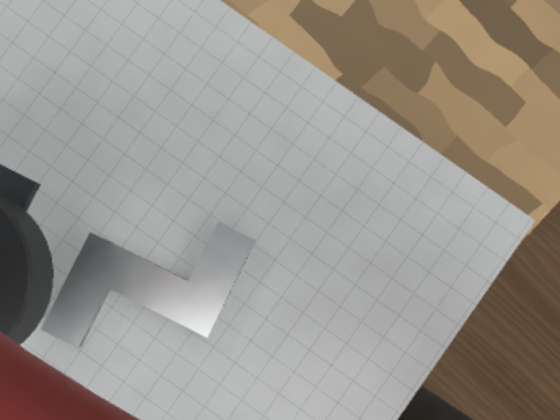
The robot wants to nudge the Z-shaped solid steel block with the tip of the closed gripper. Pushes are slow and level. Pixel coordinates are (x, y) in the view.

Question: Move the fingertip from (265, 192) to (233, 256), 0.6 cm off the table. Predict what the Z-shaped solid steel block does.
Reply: It slides, and turns clockwise by about 5° (seen from above).
